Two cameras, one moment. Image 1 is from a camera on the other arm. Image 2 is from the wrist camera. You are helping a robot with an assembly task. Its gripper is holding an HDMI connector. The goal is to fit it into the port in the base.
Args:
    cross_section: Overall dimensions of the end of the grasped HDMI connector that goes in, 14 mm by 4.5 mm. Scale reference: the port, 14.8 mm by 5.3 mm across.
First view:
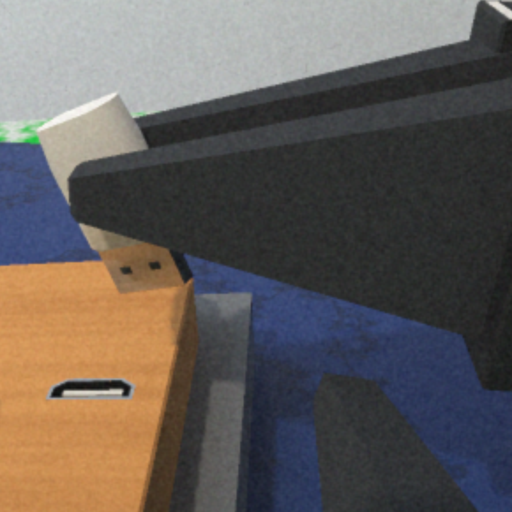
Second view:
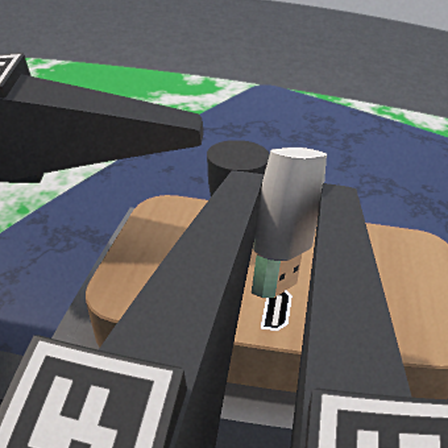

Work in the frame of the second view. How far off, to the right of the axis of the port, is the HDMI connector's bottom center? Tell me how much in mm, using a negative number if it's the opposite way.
-0.6
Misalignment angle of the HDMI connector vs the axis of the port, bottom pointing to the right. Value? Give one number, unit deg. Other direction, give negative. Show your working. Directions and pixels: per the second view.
Bottom at (277, 287)
20 mm back along its center line: (291, 198)
If it were straight, that would be at (285, 210)
The difference has a component of 4.9 px to the right
At about 5.11 px/mm, that's 4.9 / 5.11 = 1.0 mm
Its tail end leans asin(1.0 / 20) = 3° that way, so its bottom points to the left
=> -3
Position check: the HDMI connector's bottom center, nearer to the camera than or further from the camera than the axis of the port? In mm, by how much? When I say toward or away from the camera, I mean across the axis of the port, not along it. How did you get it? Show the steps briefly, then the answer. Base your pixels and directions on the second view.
The second view: bottom at (277, 287), port at (277, 308)
The first view: bottom at (158, 283), port at (91, 388)
Let g be the gap along the axis, d the offset away from the second view's camera, and s the offset to the right in the second view
s ≈ -0.6 mm
In the second view it looks 4.3 mm out along the axis: 0.7 g + 0.71 d = 4.3
In the first view it looks 14.0 mm across the axis (right is positive): -0.96 d + 0.27 s = 14.0
Solving: g = 21.1 mm, d = -14.8 mm
=> Nearer, 14.8 mm
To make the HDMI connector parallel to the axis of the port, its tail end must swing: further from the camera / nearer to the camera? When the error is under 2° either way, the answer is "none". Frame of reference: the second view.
Nearer
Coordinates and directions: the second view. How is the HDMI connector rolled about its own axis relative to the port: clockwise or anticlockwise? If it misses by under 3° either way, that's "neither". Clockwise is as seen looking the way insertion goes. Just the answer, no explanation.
Clockwise
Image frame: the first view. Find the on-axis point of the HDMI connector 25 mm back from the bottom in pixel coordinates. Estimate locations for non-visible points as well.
(89, 140)
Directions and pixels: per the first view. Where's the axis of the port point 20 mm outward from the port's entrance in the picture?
(72, 292)
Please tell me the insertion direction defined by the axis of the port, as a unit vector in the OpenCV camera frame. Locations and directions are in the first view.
[0.13, 0.82, 0.56]
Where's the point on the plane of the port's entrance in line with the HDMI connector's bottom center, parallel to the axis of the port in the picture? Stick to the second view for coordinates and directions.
(270, 350)
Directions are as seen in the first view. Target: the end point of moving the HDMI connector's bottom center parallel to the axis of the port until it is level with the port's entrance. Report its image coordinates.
(171, 387)
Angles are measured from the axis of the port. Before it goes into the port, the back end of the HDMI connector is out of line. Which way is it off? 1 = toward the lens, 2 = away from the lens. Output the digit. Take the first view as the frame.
2
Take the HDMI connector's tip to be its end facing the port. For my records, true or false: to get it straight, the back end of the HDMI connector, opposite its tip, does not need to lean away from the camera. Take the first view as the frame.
True
